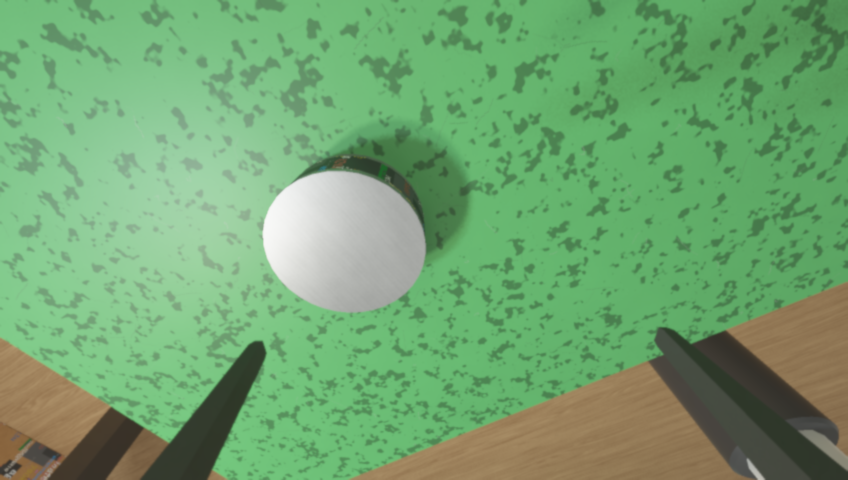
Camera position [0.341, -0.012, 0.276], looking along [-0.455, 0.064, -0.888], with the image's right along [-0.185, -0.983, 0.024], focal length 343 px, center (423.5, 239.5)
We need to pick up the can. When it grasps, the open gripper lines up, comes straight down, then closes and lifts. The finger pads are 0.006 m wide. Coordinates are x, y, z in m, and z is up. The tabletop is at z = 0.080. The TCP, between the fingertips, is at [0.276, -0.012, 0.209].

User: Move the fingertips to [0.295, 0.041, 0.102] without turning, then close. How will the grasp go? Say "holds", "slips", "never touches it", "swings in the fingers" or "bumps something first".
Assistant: slips

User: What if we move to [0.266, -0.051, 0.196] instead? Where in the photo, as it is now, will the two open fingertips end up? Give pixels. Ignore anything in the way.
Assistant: [420, 318] and [756, 307]

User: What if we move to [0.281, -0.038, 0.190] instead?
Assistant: [368, 272] and [706, 262]
